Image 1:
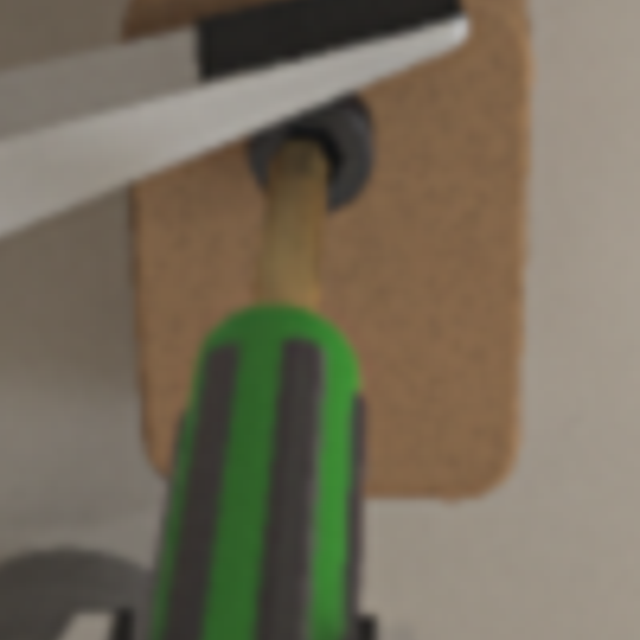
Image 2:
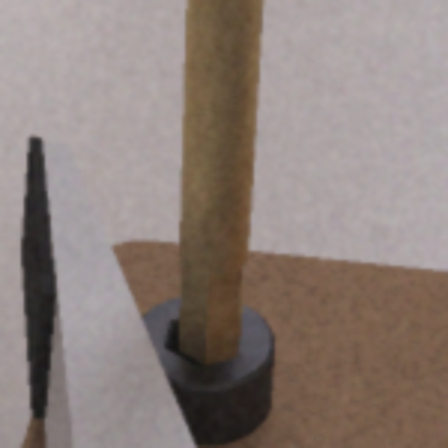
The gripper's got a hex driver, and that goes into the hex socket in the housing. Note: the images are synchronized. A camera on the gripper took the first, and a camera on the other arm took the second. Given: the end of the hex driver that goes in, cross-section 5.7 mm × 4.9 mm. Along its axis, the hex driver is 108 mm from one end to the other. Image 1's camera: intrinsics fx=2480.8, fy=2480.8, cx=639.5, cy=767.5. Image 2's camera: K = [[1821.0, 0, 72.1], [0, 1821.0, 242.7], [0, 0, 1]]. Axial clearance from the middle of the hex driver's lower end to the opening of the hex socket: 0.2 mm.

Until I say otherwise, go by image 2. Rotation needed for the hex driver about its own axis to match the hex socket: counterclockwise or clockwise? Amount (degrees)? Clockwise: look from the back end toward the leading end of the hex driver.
Counterclockwise, 0.9°
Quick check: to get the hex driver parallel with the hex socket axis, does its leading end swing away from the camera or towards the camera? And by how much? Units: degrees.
Away, 0.6°
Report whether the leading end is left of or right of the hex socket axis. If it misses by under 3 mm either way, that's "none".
none
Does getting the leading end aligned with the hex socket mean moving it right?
No
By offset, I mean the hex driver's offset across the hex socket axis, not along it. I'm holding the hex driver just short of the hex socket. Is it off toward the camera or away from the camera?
It's off toward the camera.
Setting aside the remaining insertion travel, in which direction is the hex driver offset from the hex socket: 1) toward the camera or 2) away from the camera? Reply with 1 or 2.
1
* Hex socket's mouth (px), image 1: (310, 157)
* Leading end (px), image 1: (299, 164)
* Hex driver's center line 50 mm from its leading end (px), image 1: (276, 388)
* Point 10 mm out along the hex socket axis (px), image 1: (305, 194)
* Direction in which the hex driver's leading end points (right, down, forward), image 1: [-0.08, -0.56, 0.82]
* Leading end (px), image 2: (210, 346)
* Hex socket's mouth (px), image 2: (203, 338)
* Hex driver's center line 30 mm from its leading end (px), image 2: (223, 41)
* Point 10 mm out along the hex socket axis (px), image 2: (205, 246)
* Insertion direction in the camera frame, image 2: [0.02, 0.78, 0.63]
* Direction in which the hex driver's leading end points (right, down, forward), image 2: [0.01, 0.79, 0.62]
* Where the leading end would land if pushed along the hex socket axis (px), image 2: (210, 347)
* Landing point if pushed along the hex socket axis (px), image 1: (299, 163)
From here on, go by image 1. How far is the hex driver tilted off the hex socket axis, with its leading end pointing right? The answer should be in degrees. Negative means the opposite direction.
-0.7
